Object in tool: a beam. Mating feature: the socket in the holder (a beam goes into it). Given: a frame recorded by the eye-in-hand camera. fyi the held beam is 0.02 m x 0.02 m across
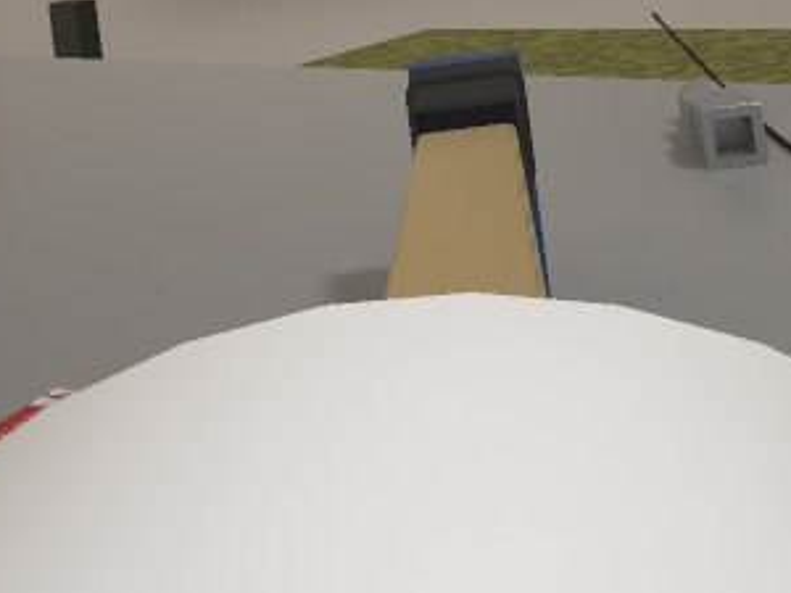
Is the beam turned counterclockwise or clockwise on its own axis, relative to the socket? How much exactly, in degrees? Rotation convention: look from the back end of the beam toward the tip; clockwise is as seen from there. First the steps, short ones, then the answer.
Across its tip, its midline runs from [422, 184] to [521, 171]
Matched to the socket, that would run from [422, 184] to [521, 171]
So it's rolled about 0°
So: 0 degrees

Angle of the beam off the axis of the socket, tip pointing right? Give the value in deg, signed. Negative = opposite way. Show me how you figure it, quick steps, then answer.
Tip at [472, 178]
50 mm back along its center line: [472, 274]
If it were straight, that would be at [472, 274]
The difference has a component of 0.2 px right
At about 6.63 px/mm, that's 0.2 / 6.63 = 0.0 mm
Its back end leans asin(0.0 / 50) = 0° that way
So: 0

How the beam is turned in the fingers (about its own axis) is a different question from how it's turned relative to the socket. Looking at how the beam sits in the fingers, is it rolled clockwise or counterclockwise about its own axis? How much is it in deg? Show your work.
Across its tip, its midline runs from [422, 184] to [521, 171]
Square in the fingers, that would run from [422, 178] to [521, 178]
So it's rolled about 7° counterclockwise
So: Counterclockwise, 7 degrees

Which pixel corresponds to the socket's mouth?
[470, 157]

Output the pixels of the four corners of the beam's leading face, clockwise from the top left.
[416, 135], [515, 122], [527, 221], [428, 234]

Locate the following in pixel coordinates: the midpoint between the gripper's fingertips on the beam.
[471, 382]

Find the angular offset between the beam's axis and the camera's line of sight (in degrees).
16 degrees

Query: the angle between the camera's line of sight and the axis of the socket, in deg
15 degrees

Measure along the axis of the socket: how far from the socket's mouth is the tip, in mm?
12.9 mm

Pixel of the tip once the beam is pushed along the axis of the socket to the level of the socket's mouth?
[472, 160]

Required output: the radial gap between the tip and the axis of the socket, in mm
0.7 mm
